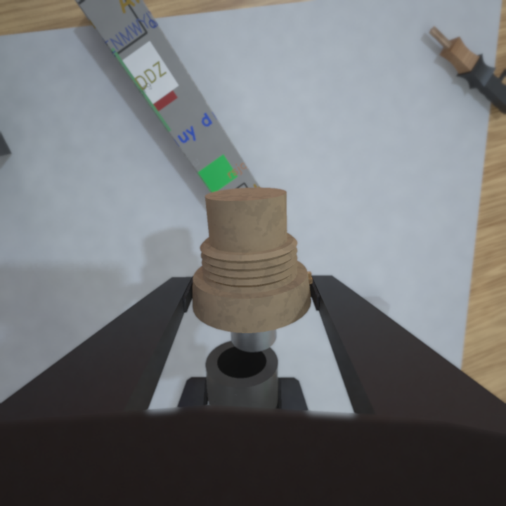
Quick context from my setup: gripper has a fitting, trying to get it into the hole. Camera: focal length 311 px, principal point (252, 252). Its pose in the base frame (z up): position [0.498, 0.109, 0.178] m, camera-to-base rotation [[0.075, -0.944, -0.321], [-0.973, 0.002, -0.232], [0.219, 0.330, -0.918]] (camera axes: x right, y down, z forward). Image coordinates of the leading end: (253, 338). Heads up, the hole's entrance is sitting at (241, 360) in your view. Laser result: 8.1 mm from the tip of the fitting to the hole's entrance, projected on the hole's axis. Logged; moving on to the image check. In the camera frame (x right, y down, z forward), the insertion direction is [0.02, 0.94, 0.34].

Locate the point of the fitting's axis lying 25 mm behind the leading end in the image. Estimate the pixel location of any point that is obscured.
(250, 274)

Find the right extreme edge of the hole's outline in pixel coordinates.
(266, 359)

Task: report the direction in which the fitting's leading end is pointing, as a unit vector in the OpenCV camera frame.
[0.05, 0.94, 0.34]

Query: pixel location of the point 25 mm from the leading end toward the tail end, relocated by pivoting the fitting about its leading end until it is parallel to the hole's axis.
(252, 274)

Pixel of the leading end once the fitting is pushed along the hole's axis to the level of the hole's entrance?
(254, 356)

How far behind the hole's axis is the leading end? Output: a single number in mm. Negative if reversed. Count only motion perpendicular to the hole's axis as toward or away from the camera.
+2

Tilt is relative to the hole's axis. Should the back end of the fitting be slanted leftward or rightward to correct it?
It should be slanted rightward.

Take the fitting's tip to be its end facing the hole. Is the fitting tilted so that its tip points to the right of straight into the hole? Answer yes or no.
yes

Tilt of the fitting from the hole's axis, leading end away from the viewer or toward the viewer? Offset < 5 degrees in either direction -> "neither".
neither

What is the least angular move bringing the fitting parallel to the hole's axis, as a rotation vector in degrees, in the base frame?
[0, -1, -2]

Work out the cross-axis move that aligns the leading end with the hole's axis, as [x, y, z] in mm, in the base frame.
[-0.4, 4.8, 1.1]

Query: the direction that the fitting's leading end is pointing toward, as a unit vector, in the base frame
[-0.99, -0.12, 0.01]
